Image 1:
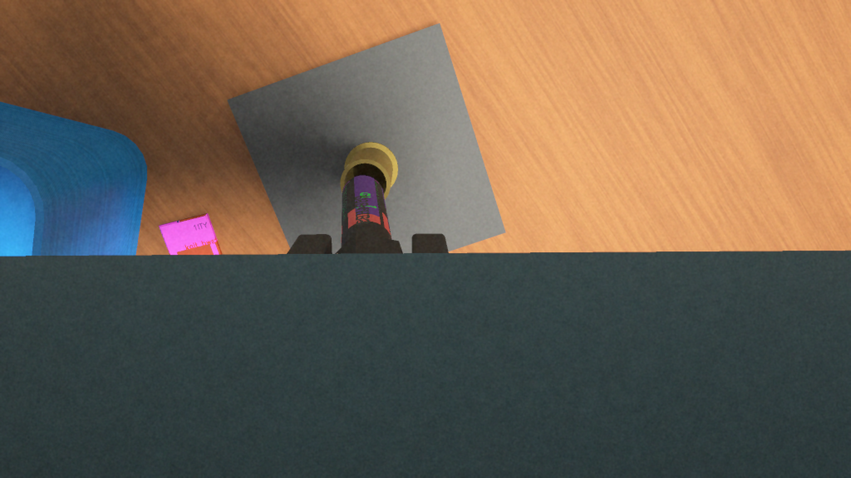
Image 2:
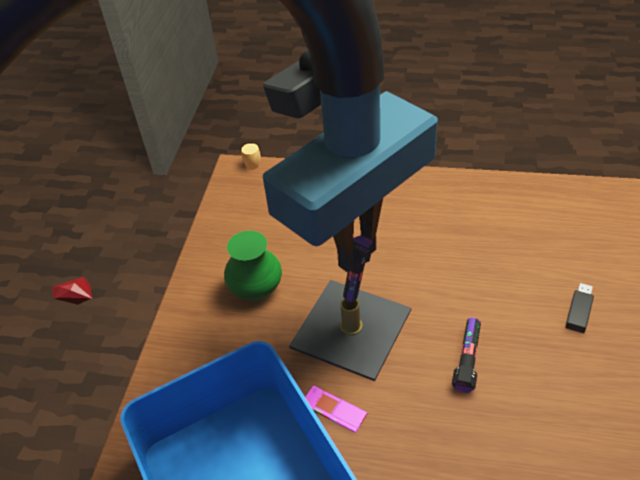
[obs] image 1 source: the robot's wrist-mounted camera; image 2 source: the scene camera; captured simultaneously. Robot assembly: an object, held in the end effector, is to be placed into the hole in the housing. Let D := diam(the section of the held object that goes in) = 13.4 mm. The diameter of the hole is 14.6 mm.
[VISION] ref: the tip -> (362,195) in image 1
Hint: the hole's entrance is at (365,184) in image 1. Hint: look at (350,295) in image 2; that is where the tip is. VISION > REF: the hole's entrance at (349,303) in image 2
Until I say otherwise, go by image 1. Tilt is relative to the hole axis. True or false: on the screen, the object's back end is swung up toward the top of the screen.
False
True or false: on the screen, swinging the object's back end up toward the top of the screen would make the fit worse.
False
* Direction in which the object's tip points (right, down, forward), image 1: [-0.12, -0.39, 0.91]
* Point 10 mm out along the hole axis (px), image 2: (349,296)
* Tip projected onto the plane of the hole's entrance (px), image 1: (365,187)
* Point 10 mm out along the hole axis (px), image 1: (363,189)
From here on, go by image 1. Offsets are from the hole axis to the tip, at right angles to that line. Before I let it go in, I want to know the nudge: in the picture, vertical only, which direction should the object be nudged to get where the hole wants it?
Up
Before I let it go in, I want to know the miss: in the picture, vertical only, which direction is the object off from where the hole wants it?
Down
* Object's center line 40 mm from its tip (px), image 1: (366,244)
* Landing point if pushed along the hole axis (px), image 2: (350,304)
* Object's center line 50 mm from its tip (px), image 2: (357,260)
